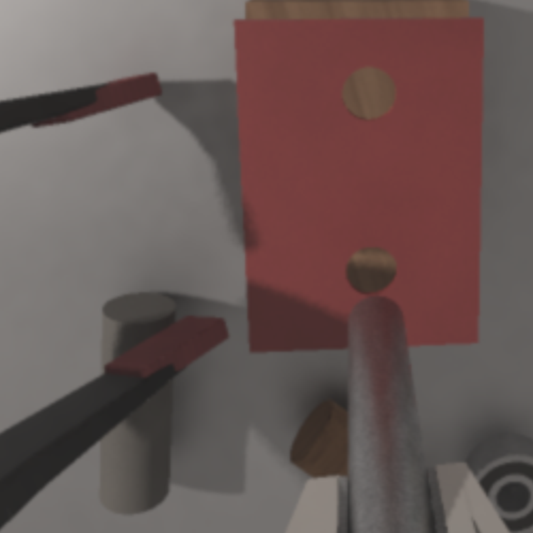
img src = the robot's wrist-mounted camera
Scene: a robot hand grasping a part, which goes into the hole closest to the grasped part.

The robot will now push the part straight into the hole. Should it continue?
Yes. It's lined up and straight, so guide it straight in.
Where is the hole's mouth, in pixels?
(371, 271)
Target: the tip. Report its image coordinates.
(376, 321)
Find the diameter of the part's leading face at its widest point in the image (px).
56
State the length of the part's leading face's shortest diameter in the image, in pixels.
51
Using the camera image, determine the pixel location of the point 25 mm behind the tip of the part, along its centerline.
(381, 390)
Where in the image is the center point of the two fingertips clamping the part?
(388, 485)
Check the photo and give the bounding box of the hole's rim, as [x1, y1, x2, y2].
[345, 247, 397, 295]
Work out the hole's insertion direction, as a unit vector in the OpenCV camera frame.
[-0.09, -0.21, 0.97]
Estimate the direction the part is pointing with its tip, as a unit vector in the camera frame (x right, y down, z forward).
[-0.08, -0.20, 0.98]
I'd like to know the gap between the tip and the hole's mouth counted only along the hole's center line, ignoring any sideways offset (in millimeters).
24.5
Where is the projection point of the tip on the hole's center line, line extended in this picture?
(375, 321)
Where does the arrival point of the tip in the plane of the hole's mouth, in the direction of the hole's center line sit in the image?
(372, 271)
